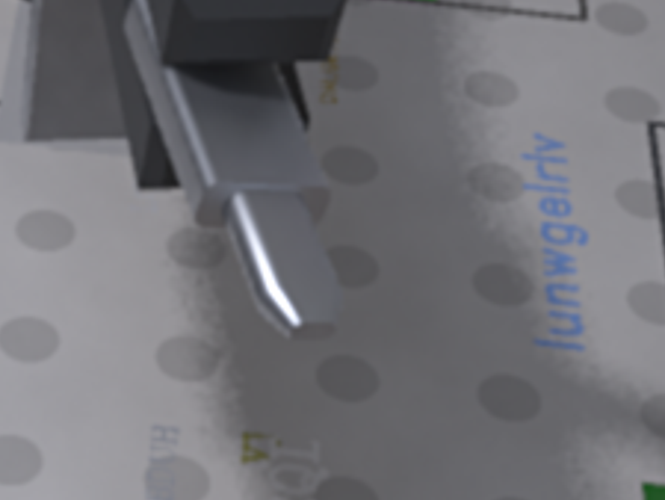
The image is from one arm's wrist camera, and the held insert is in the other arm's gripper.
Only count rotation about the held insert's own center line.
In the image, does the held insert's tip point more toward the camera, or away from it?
toward
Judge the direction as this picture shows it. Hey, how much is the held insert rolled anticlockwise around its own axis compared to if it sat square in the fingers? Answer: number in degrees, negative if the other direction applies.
-9
